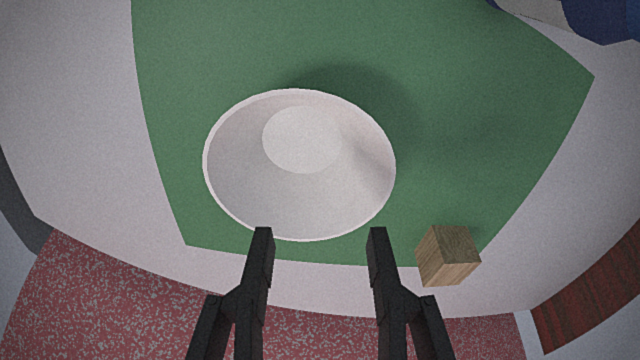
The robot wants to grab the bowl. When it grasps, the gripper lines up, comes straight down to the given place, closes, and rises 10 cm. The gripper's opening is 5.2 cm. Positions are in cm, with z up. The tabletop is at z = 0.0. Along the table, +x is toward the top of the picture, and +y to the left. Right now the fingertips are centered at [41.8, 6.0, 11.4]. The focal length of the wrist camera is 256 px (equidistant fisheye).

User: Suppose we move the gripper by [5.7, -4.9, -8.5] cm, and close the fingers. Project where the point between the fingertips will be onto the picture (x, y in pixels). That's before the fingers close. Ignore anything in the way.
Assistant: [391, 84]

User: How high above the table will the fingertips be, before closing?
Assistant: 3.0 cm

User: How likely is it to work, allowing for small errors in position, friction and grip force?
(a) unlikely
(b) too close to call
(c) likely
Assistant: a

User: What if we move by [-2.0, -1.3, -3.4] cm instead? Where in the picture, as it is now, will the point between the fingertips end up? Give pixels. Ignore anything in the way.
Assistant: [340, 215]

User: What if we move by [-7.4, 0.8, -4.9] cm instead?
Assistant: [311, 243]

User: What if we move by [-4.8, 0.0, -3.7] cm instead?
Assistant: [320, 236]

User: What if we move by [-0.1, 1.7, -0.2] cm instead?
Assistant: [289, 236]
